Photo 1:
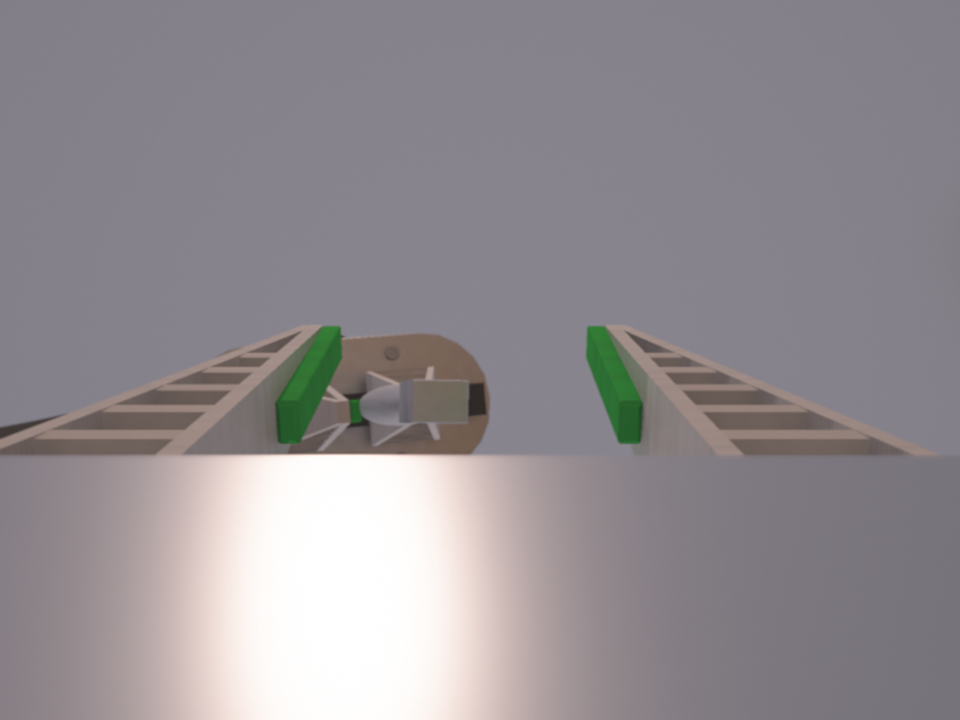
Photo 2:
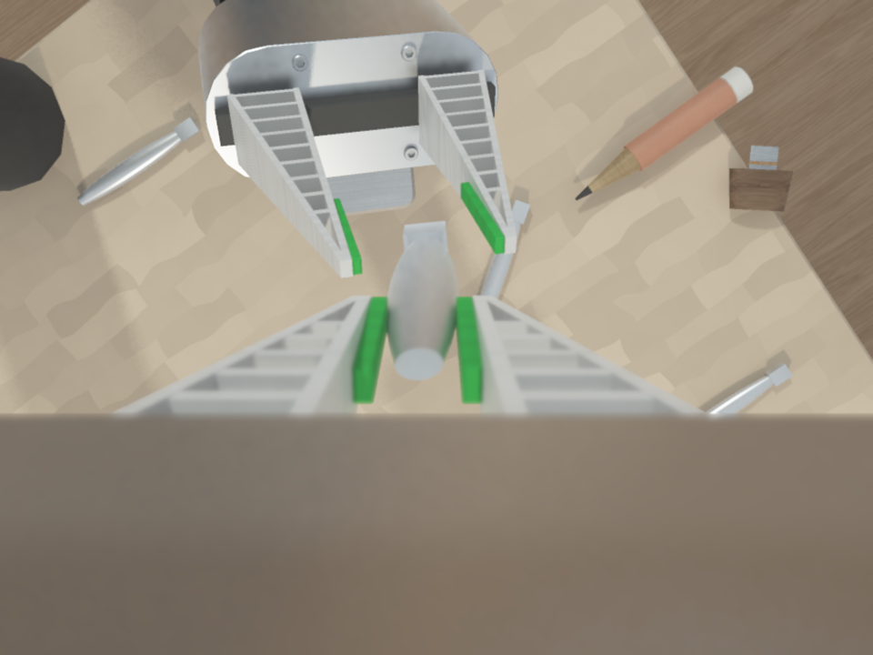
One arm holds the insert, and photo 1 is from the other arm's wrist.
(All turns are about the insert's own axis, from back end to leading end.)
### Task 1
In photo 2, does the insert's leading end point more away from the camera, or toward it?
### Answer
Away

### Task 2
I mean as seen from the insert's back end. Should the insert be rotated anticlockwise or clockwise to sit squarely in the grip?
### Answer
Clockwise

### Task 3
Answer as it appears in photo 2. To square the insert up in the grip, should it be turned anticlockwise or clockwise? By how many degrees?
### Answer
Clockwise, 6°

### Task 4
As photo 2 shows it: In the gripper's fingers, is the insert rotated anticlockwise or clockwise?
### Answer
Anticlockwise

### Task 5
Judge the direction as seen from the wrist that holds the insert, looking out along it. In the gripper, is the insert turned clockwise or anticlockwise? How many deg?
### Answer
Anticlockwise, 6°
